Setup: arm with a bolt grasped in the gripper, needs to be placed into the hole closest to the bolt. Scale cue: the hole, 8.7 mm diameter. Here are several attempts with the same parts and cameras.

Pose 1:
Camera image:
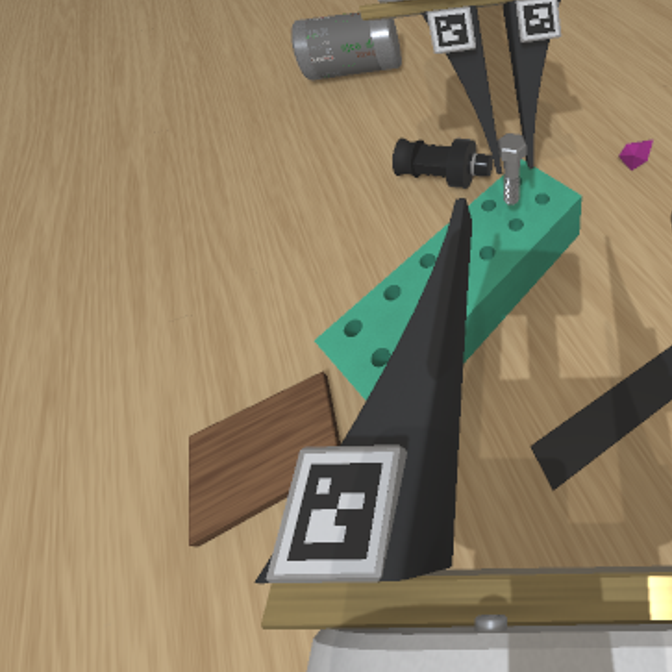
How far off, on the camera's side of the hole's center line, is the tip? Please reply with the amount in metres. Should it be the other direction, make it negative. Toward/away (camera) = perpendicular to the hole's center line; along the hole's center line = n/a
0.0010
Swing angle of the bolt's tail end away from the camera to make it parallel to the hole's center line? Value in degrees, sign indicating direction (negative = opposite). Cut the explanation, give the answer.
-2
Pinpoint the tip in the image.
(511, 199)

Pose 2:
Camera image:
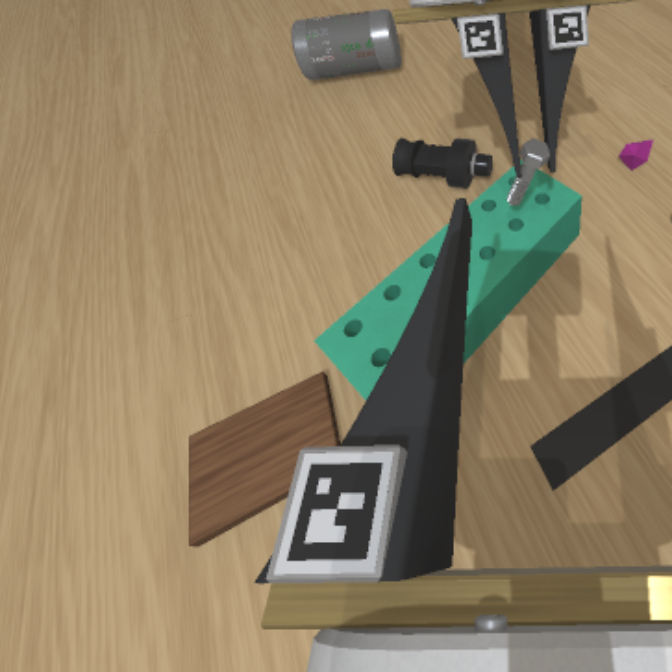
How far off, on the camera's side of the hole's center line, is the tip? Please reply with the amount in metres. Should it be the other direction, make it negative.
-0.0014
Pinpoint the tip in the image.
(513, 200)

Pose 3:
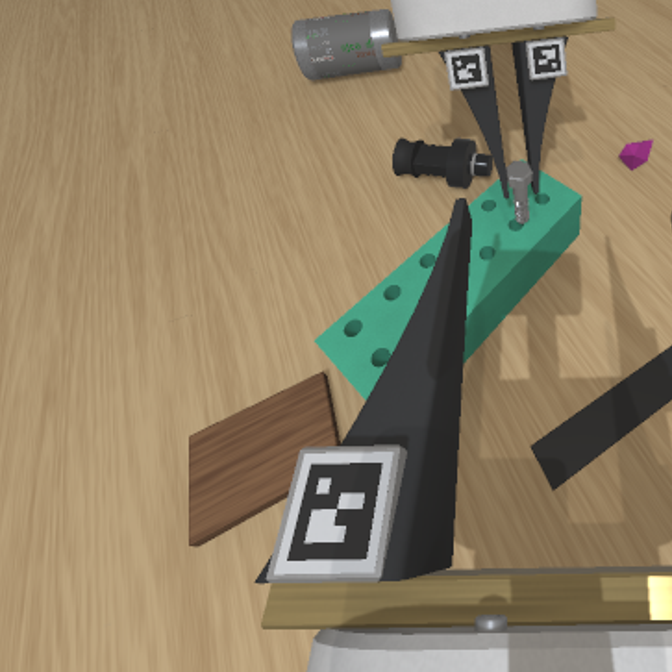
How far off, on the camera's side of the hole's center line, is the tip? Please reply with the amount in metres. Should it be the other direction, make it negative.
-0.0017
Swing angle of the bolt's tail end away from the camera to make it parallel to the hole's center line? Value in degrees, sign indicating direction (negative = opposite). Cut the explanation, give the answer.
1
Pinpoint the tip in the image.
(522, 218)
